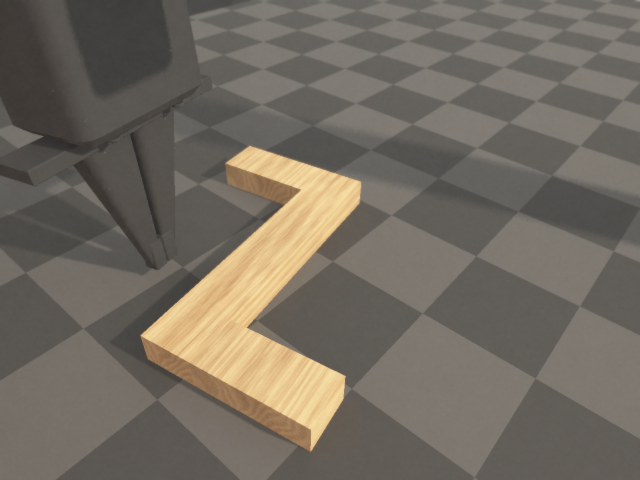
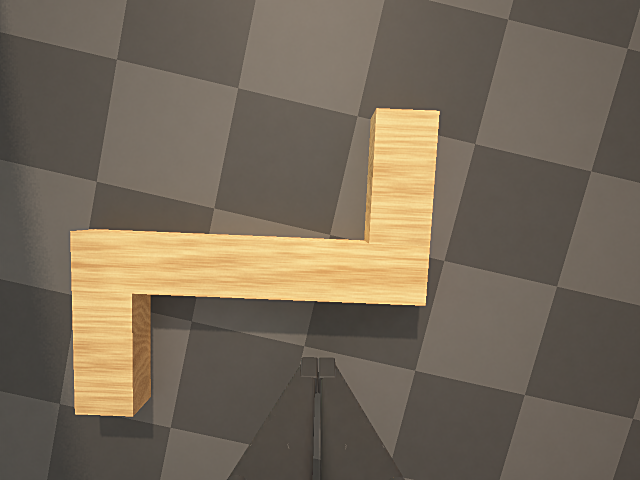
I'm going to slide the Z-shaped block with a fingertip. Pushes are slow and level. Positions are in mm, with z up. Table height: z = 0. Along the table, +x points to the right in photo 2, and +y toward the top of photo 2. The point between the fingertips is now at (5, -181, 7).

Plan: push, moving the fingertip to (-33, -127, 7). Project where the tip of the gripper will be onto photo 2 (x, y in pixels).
(229, 246)

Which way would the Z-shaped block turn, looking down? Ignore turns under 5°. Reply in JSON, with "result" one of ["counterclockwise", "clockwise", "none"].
{"result": "none"}

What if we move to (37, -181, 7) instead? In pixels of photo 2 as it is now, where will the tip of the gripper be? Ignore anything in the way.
(390, 364)

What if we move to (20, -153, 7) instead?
(352, 304)

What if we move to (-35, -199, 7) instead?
(229, 405)

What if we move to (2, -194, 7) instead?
(311, 393)
